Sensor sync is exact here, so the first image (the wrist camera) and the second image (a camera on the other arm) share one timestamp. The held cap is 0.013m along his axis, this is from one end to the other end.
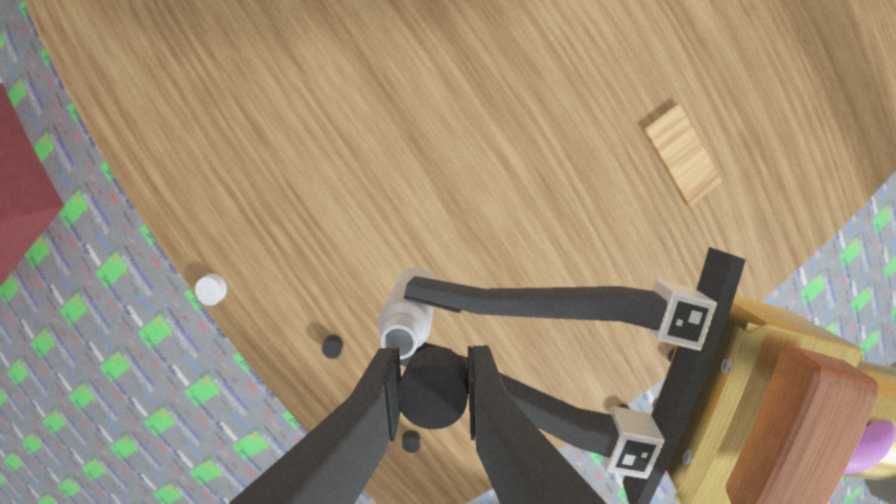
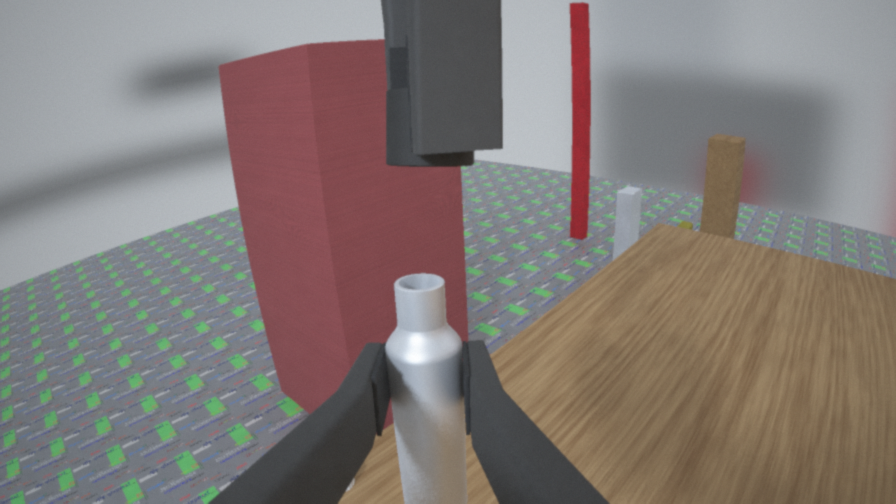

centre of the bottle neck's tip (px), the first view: [398, 342]
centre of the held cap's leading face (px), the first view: [437, 376]
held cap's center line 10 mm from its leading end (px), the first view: [433, 392]
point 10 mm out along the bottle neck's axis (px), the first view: [394, 355]
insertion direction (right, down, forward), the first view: [0.02, -0.18, 0.98]
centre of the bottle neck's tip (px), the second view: [419, 281]
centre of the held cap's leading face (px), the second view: [430, 164]
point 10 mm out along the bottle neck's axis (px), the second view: [416, 238]
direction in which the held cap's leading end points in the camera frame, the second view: [-0.01, 0.97, 0.23]
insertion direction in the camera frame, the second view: [0.04, 0.95, 0.29]
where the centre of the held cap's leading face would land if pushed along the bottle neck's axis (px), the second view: [437, 302]
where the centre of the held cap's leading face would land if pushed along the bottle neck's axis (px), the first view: [440, 339]

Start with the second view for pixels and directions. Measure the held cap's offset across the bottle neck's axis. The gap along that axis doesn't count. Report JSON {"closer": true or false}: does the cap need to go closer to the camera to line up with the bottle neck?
{"closer": false}

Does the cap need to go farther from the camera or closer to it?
Farther from the camera, by 12.3 mm.

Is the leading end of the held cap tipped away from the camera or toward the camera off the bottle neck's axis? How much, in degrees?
toward, 4 deg

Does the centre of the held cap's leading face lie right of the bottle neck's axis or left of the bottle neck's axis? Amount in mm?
right, 3.5 mm

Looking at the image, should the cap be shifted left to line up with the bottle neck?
Yes

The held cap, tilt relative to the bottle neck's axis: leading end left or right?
left

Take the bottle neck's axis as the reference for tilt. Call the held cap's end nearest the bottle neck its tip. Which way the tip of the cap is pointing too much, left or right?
It points too much to the left.

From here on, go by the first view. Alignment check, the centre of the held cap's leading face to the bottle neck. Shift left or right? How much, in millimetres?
left, 12.2 mm

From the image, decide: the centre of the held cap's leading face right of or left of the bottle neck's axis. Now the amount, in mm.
right, 12.2 mm
